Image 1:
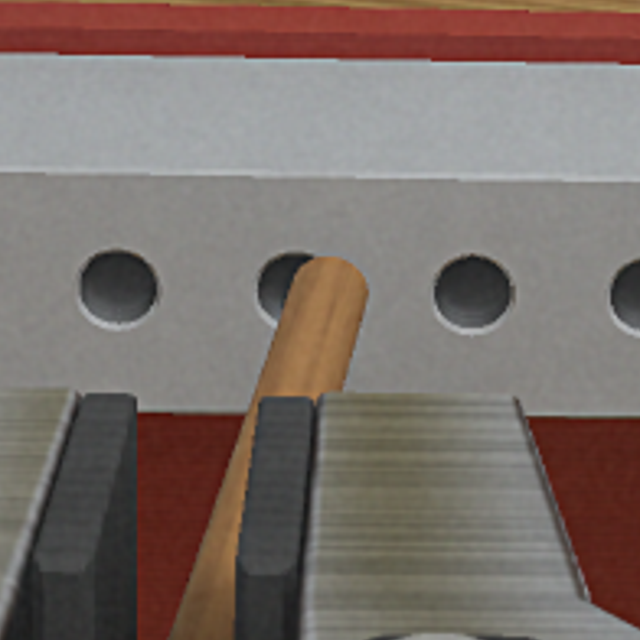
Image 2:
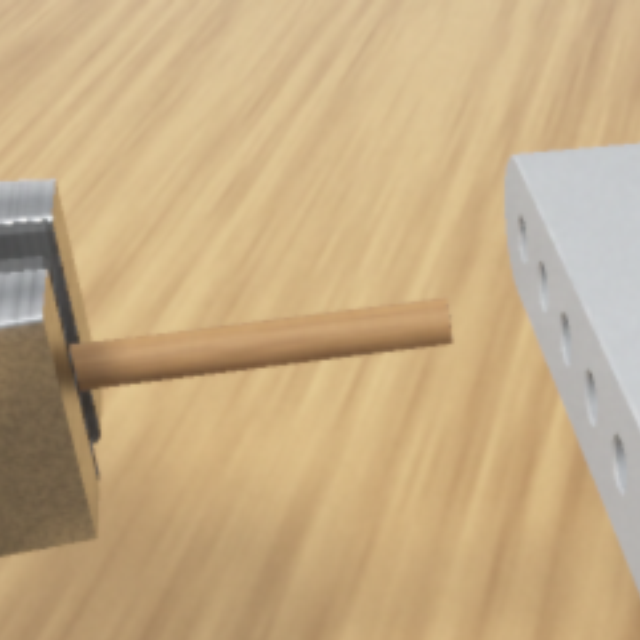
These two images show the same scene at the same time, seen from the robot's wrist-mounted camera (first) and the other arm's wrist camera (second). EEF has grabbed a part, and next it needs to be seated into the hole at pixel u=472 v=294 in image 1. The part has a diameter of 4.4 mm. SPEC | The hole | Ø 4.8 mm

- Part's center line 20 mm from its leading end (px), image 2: (242, 346)
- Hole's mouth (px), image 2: (590, 398)
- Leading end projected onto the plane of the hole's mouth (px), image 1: (337, 217)
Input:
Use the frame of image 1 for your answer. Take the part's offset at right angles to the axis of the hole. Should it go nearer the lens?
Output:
No
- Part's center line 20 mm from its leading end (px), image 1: (272, 475)
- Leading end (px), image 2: (450, 320)
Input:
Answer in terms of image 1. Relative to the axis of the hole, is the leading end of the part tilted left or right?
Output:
Right
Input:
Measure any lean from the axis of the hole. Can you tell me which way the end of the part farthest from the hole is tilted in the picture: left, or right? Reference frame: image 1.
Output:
Left
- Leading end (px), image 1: (330, 291)
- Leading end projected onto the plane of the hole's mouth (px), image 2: (572, 307)
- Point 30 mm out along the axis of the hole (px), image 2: (273, 434)
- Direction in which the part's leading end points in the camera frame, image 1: [0.08, -0.29, 0.95]
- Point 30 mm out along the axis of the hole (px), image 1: (484, 521)
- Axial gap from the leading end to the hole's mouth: 12.0 mm
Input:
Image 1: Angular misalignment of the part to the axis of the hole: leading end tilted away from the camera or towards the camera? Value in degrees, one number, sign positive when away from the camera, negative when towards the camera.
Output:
-4.8
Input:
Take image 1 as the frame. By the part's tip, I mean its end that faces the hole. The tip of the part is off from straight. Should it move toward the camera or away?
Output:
away
